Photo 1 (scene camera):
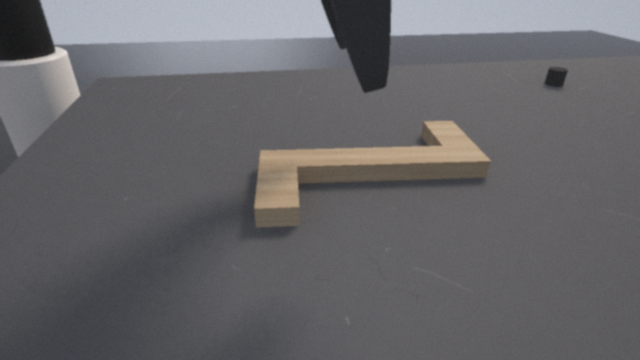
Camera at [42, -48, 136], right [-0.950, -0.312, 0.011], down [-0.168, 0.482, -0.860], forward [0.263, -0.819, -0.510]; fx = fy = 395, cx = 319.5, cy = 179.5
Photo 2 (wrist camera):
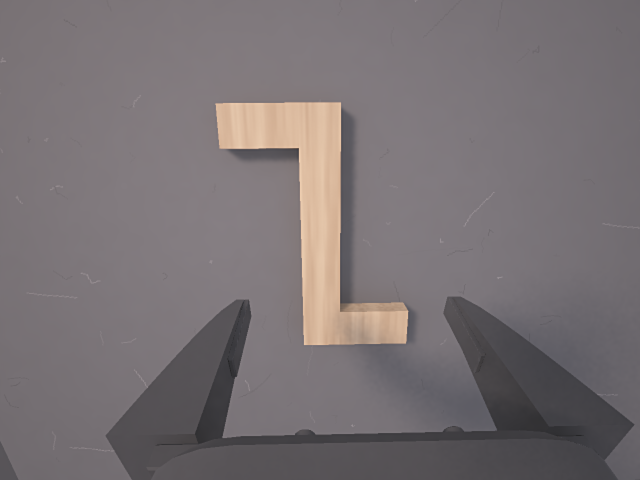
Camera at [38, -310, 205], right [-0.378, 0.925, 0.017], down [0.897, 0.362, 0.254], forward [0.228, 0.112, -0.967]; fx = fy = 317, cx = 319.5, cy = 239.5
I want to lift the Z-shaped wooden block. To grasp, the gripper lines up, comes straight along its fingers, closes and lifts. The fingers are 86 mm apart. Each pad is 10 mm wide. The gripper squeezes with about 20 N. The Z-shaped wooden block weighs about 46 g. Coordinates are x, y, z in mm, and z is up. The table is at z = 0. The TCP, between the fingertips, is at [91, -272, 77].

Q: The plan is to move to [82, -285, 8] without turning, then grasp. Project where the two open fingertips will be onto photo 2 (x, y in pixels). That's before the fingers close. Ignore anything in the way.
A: [257, 238] and [391, 237]

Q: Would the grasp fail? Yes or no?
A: No

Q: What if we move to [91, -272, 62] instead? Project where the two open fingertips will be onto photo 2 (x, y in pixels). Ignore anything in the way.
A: [256, 292] and [431, 290]

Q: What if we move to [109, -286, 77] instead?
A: [207, 331] and [398, 327]

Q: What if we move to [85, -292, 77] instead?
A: [210, 278] and [410, 275]

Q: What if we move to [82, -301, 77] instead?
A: [193, 265] and [395, 263]

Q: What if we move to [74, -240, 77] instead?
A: [331, 299] and [525, 296]

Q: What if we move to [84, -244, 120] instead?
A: [317, 381] and [588, 376]

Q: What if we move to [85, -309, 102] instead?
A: [140, 286] and [387, 283]

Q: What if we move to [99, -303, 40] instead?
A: [204, 268] and [360, 266]
